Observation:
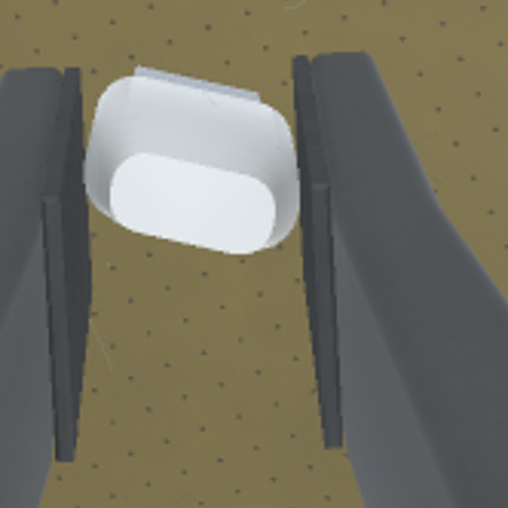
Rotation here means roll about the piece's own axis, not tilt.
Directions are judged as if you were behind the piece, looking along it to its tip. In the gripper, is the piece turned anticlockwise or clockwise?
Clockwise

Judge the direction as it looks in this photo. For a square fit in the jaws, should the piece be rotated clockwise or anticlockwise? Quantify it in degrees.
Anticlockwise, 15°
